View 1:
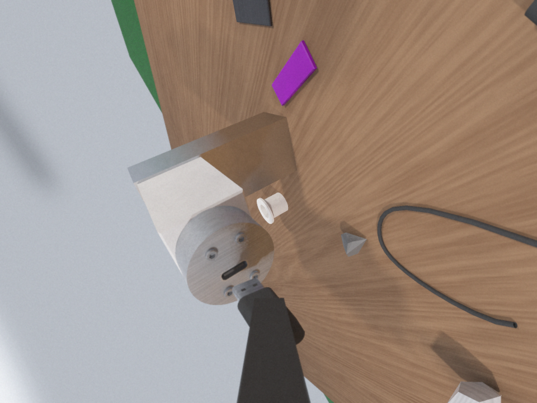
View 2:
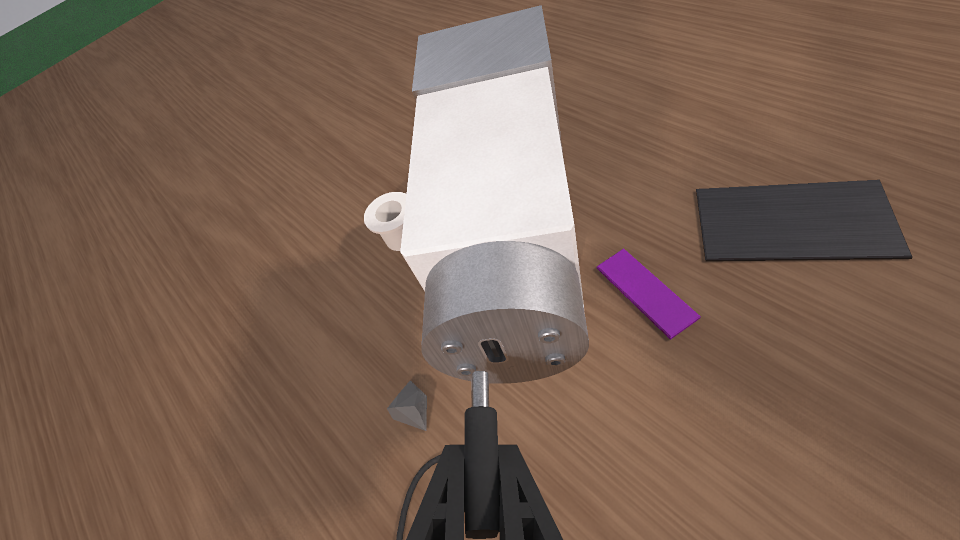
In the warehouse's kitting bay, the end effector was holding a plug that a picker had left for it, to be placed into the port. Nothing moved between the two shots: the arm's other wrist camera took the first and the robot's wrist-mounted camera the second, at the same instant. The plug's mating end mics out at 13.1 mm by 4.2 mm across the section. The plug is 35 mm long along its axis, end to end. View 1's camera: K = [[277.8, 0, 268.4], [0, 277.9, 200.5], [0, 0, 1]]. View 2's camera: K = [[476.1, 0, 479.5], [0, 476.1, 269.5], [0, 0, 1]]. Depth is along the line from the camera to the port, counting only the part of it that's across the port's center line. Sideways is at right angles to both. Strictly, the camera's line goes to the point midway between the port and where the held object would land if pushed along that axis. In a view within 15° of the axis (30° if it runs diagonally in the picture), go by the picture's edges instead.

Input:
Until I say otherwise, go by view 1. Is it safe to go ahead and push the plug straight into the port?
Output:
Not yet. Turn the plug 15.0° counterclockwise, as seen from its back end. Shift the plug 4.1 mm closer to the camera. Then push it straight in.

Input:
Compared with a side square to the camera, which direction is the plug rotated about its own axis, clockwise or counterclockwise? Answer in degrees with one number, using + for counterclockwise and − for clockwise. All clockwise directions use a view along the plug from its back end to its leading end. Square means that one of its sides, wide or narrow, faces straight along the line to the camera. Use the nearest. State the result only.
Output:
-24.3
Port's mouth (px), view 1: (234, 270)
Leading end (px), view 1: (245, 284)
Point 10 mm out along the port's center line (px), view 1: (243, 283)
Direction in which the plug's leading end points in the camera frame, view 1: [-0.51, -0.37, 0.78]
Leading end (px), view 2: (479, 380)
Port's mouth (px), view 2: (493, 351)
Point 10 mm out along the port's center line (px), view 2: (494, 387)
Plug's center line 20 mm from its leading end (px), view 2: (480, 461)
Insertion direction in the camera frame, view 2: [-0.01, -0.81, 0.58]
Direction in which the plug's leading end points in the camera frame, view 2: [-0.01, -0.81, 0.58]
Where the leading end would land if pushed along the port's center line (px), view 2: (479, 354)
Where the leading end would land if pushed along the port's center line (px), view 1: (238, 275)
